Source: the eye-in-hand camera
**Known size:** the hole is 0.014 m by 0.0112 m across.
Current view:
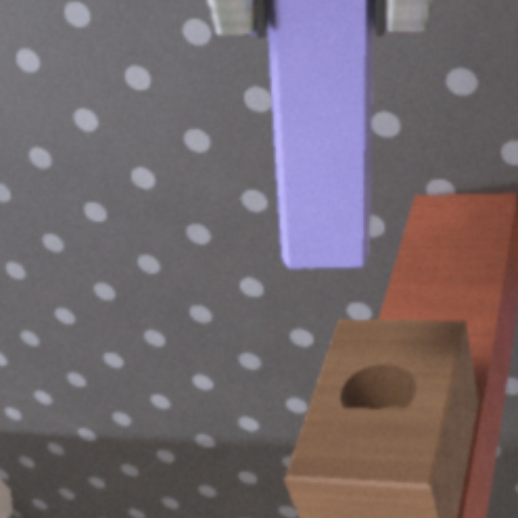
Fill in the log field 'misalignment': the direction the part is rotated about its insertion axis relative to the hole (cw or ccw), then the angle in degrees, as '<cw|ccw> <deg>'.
ccw 14

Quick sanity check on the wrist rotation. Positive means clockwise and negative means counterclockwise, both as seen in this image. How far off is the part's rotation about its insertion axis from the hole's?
-14°

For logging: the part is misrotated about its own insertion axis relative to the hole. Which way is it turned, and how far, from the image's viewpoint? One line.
counterclockwise 14 degrees

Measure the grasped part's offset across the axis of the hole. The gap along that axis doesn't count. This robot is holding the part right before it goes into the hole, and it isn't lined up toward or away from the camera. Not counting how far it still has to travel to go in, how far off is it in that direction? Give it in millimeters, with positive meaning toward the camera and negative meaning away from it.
+6.7 mm

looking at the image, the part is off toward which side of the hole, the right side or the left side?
the left side

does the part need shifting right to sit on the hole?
yes

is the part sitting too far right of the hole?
no

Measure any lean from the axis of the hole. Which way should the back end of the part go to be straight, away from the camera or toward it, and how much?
Away from the camera, 6 degrees.

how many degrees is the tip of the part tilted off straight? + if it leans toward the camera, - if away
-6°

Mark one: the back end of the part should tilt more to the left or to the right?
left

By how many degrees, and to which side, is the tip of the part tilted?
10° to the left

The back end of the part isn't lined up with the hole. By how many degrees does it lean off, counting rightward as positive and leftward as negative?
+10°
